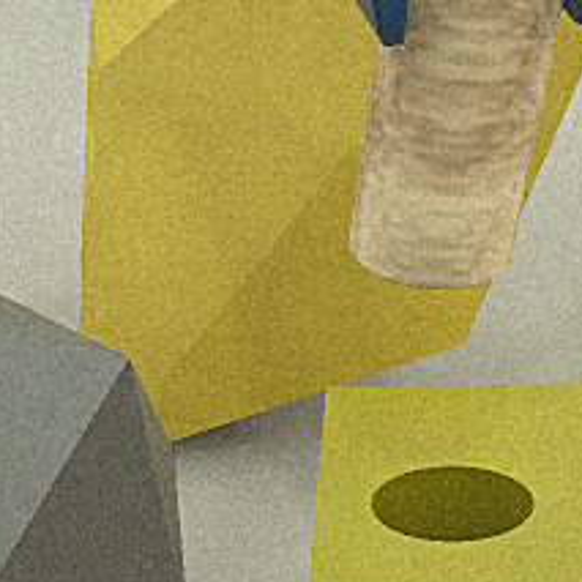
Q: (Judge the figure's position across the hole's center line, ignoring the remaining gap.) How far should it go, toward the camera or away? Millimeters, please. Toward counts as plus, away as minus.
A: +1.3 mm
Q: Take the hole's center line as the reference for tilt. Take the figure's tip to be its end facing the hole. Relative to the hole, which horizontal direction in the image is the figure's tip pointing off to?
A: Left
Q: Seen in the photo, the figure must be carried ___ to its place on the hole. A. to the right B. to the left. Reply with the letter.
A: A
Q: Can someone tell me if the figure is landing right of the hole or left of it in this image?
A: It's landing left of it.
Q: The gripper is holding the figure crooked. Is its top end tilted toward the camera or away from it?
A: toward
